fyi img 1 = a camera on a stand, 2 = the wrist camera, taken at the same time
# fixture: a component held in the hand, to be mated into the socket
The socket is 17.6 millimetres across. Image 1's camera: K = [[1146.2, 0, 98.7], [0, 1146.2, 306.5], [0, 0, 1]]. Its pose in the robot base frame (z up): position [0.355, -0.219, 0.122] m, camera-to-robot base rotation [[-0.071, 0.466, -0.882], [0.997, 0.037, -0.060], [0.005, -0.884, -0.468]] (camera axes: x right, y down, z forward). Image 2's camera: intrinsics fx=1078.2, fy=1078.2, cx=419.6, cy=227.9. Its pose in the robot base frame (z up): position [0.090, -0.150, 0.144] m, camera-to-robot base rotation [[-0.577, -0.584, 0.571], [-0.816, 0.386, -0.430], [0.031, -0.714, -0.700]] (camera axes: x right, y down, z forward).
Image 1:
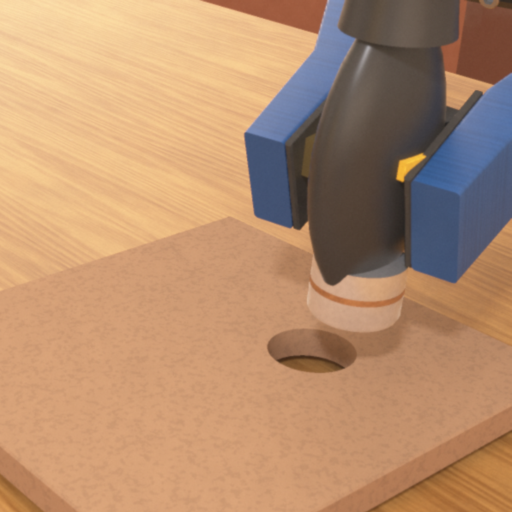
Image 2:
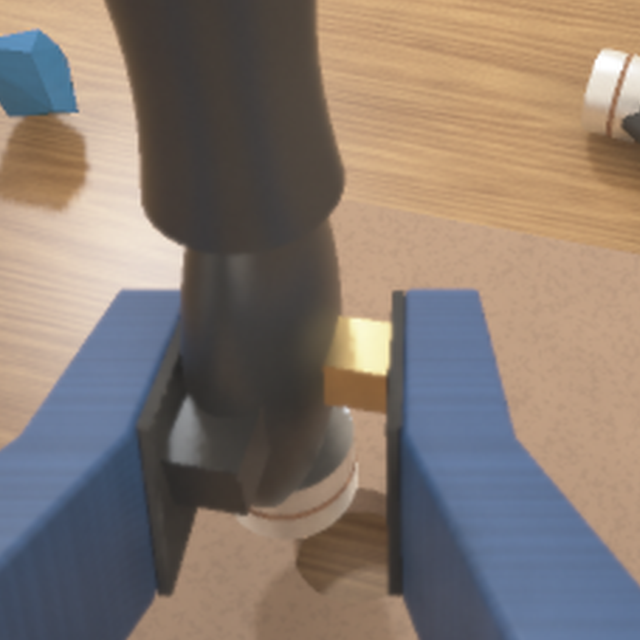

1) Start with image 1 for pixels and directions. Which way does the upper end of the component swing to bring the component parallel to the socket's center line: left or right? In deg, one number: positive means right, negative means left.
-2
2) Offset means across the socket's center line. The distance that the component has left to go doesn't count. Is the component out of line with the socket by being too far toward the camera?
Yes
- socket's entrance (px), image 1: (311, 350)
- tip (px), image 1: (352, 310)
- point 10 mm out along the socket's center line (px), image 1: (316, 305)
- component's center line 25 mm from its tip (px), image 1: (372, 187)
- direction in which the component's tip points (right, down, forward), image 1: [-0.03, 0.87, 0.49]
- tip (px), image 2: (292, 483)
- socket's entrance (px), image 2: (356, 543)
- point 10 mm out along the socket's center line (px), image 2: (355, 504)
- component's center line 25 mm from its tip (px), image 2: (272, 364)
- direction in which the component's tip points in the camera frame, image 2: [0.01, 0.71, 0.70]
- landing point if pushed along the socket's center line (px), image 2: (296, 532)
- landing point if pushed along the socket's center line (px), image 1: (345, 367)
